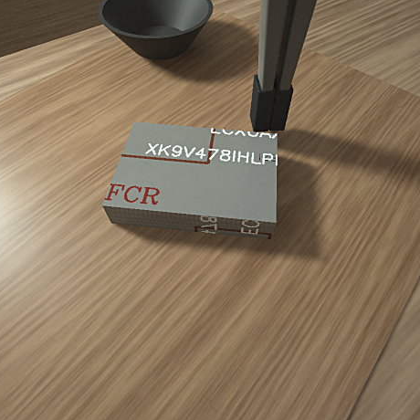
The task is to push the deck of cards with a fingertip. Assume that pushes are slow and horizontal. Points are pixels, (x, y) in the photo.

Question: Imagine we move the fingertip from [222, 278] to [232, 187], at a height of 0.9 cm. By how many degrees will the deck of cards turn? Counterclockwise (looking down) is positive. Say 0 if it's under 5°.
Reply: 28

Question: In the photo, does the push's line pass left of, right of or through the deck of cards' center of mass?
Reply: Right of it

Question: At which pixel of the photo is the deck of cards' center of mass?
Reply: [198, 176]
